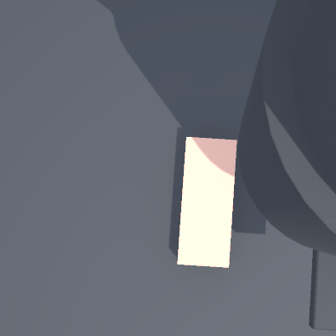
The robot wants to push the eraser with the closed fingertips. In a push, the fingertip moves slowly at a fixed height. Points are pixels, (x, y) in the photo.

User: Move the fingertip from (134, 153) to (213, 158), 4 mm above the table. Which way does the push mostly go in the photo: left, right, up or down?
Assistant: right

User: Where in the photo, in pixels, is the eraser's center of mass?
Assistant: (207, 202)

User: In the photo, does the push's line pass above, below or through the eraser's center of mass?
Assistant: Above it

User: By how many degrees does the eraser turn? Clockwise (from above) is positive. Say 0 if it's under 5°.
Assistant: 28
